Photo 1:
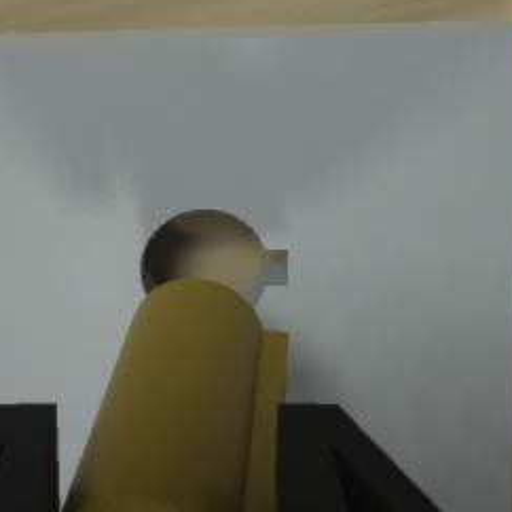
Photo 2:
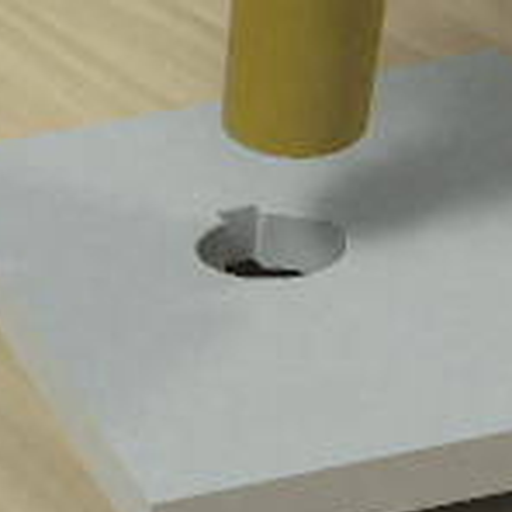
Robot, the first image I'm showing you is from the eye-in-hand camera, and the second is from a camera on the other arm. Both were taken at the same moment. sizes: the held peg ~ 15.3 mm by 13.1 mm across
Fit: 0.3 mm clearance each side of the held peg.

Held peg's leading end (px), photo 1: (197, 341)
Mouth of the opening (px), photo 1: (204, 271)
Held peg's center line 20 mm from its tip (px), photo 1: (164, 479)
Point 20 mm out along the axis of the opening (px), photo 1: (213, 372)
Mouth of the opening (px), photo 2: (271, 244)
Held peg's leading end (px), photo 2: (293, 118)
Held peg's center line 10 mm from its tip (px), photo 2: (306, 14)
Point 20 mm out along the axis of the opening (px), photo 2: (279, 33)
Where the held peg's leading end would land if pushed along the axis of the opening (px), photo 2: (288, 247)
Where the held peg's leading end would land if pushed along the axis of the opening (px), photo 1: (193, 281)
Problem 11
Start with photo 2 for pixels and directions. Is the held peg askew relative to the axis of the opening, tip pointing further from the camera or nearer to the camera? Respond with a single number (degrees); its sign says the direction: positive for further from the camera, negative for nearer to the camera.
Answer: 7.8
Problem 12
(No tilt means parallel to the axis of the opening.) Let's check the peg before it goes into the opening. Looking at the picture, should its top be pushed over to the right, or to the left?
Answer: Left
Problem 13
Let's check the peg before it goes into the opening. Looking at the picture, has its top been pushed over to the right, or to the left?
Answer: Right
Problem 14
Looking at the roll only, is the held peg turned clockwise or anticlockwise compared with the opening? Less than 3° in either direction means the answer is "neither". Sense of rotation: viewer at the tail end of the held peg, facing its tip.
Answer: neither
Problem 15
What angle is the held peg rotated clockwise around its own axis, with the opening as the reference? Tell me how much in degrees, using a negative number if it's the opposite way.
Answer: 1.6
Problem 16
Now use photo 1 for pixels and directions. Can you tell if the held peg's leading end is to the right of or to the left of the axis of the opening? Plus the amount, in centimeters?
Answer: Left, 0.1 cm
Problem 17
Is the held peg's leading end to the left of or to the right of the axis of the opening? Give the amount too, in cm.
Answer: Left, 0.1 cm
